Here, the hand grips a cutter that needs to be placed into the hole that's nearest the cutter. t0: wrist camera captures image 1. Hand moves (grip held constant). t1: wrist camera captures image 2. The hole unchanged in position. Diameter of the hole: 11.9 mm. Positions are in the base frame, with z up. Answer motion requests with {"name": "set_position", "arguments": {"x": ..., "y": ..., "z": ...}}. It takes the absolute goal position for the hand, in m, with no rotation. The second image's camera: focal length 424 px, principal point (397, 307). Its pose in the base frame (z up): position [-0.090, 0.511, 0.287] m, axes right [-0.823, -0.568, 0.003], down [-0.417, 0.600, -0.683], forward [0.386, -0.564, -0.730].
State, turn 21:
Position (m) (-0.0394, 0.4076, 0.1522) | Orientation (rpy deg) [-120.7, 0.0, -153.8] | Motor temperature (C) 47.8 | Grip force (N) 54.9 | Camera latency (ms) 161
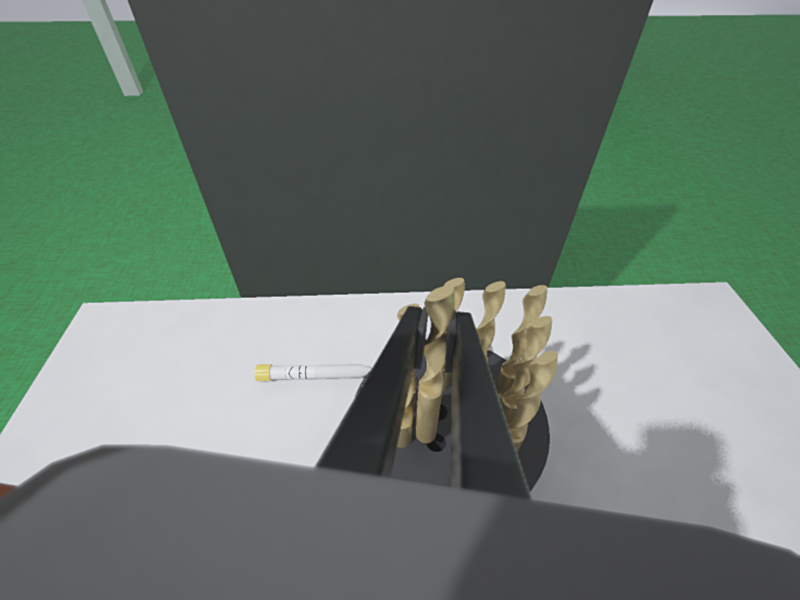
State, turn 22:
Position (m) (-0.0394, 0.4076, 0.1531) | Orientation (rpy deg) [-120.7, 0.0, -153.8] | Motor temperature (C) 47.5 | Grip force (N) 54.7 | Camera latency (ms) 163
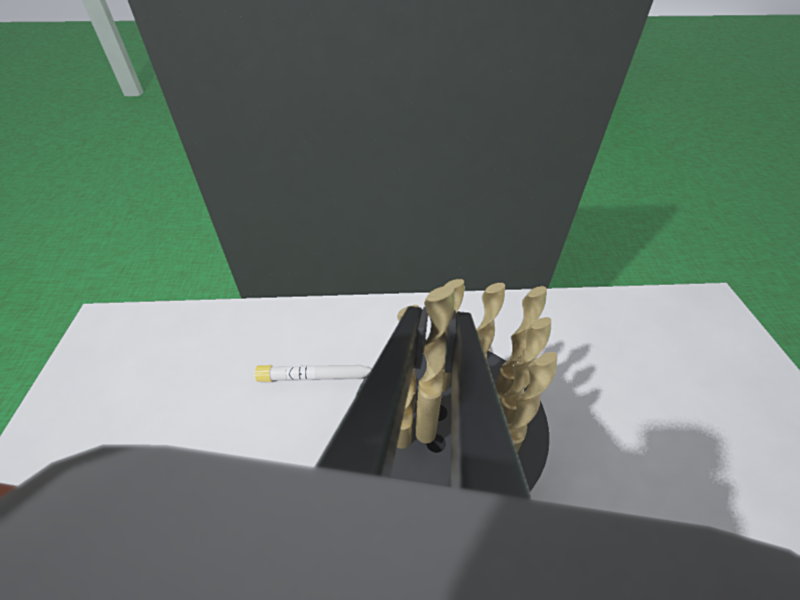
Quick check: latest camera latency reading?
163 ms
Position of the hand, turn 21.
(-0.0394, 0.4076, 0.1522)
